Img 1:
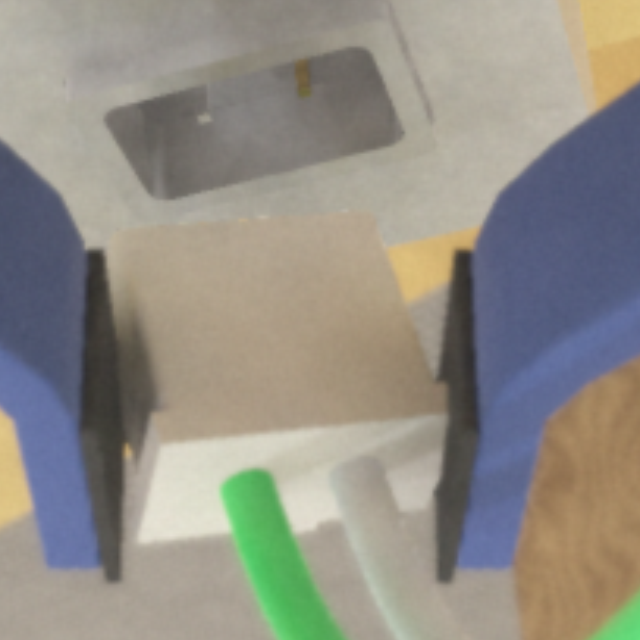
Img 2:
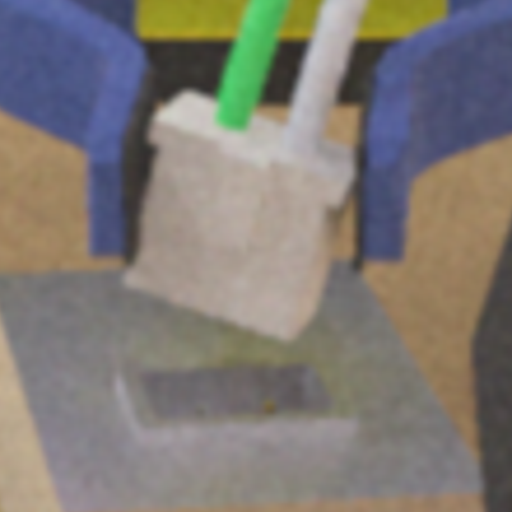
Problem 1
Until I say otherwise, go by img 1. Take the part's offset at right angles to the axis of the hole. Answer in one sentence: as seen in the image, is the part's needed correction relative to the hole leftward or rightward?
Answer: Its needed correction is rightward.
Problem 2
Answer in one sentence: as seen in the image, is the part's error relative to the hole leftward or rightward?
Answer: Its error is leftward.
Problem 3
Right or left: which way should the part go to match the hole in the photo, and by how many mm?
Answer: Right, 1.9 mm
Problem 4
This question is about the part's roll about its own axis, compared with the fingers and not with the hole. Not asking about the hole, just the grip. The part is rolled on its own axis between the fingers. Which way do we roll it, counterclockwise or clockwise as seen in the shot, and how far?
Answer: Counterclockwise, 11°
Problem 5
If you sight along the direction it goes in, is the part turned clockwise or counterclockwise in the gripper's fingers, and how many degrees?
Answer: Clockwise, 11 degrees
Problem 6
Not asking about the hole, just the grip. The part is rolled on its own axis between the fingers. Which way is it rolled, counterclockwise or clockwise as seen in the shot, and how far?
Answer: Clockwise, 11°
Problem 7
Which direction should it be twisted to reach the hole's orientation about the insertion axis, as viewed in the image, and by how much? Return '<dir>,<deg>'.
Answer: counterclockwise,29
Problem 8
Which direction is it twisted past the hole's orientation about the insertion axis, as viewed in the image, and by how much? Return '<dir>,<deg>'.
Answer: clockwise,29
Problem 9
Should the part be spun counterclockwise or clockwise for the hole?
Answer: Counterclockwise
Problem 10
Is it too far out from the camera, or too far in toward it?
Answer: Too far out from the camera, 0.9 mm.
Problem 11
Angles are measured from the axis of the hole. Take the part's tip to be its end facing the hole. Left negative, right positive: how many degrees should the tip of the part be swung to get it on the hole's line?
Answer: 11°
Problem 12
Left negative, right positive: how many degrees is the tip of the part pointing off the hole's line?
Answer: -11°
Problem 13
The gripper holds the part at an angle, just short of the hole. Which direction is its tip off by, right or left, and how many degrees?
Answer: Left, 11 degrees
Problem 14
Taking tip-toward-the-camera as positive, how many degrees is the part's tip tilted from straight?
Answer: -3 degrees
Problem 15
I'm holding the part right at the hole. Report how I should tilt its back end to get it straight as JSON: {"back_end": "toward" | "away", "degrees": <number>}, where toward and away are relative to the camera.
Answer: {"back_end": "away", "degrees": 3}
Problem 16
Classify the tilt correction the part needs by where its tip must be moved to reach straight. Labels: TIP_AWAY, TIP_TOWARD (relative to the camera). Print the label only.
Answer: TIP_TOWARD
